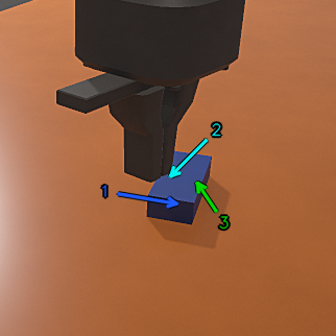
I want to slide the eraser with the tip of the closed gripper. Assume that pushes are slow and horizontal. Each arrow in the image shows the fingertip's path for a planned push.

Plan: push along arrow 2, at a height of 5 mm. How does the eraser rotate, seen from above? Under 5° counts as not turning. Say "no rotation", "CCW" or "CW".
CCW
